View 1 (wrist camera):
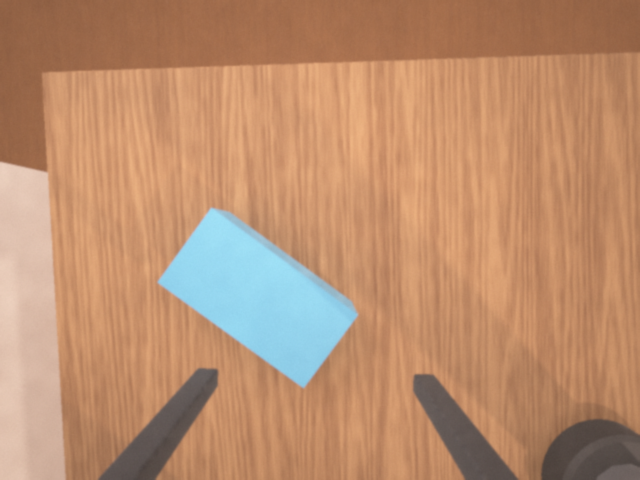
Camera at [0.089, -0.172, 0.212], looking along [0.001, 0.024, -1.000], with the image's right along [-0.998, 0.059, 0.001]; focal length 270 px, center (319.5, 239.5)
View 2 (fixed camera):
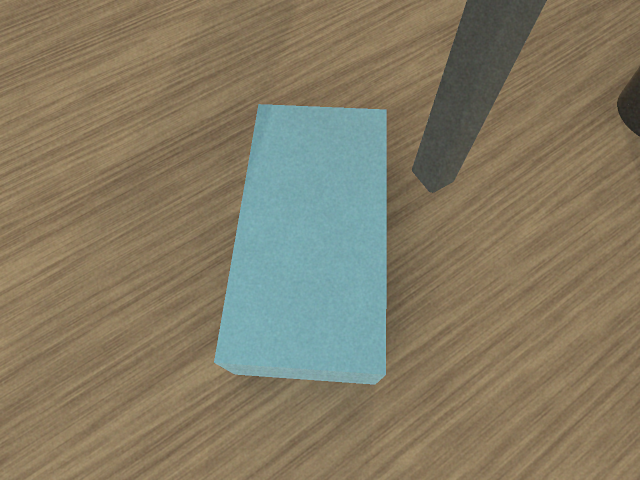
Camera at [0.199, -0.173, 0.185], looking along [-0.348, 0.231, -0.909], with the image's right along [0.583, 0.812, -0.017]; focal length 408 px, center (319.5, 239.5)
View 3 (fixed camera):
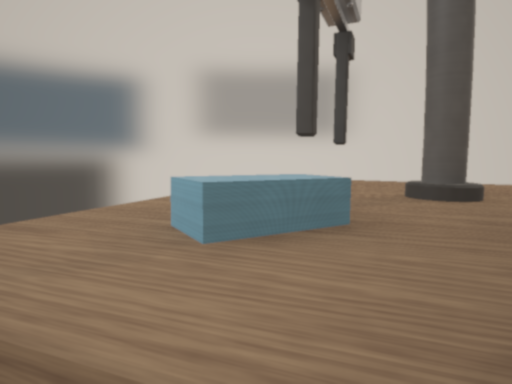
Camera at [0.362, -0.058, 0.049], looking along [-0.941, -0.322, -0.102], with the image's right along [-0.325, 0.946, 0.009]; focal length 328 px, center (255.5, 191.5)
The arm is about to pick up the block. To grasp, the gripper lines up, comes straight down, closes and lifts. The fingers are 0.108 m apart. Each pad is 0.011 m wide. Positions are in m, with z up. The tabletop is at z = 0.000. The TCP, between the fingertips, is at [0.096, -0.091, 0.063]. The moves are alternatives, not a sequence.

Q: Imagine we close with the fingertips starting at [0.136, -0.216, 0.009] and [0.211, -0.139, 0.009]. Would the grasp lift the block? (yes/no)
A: no

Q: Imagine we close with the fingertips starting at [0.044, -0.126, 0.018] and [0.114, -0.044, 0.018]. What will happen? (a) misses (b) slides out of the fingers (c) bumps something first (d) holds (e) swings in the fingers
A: a

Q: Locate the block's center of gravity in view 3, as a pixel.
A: [262, 201]

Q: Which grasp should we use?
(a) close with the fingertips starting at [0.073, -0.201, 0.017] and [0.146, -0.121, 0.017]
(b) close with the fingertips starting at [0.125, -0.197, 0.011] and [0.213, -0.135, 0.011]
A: (b)

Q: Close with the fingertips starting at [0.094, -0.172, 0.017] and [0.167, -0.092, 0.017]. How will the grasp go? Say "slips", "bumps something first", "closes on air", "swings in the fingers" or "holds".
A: holds

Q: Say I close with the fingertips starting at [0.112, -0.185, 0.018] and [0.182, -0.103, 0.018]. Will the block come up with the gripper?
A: Yes.

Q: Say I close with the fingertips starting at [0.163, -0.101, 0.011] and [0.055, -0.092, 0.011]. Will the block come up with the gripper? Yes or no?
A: No

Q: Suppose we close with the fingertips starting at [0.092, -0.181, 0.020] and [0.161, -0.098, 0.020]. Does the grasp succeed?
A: Yes
